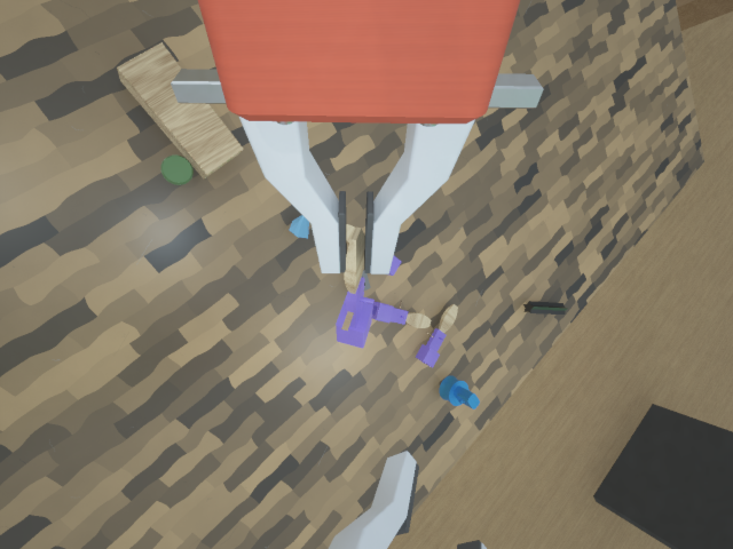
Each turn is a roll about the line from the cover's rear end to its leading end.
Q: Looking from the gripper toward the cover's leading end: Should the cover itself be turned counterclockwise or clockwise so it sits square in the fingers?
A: counterclockwise
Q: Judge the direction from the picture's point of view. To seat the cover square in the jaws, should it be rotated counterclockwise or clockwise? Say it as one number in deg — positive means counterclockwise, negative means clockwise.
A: 16
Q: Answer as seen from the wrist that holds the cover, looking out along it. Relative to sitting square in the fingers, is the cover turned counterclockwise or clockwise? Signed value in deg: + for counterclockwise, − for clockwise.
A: -16
